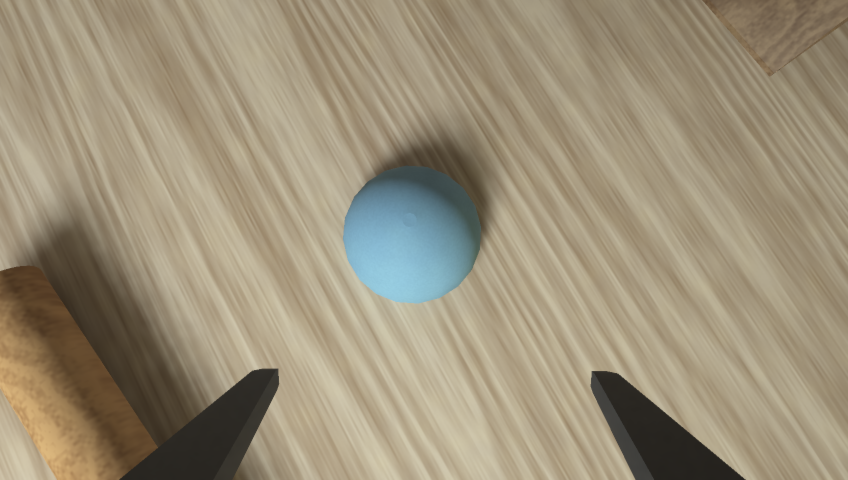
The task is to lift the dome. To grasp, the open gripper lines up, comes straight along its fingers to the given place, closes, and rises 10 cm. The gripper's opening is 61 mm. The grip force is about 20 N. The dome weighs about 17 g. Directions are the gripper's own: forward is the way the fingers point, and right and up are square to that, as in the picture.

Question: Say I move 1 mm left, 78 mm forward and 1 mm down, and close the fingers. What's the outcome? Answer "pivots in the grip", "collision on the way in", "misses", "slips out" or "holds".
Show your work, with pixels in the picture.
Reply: Open fingertips: (335, 264) and (527, 265)
Their height above the table: 16 mm
Way in: clear.
The fingers overlap it by 4 mm from their tips.
They meet a corner or a slope.
That's too steep for friction to hold.
Answer: slips out

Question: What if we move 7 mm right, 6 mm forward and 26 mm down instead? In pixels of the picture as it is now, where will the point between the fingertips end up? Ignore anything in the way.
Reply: (466, 473)

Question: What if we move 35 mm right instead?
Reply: (613, 377)

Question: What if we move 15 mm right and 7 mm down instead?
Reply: (507, 412)

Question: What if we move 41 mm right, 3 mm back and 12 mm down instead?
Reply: (643, 442)

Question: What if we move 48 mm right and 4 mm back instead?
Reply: (690, 390)

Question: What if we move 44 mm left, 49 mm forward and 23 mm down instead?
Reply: (278, 368)
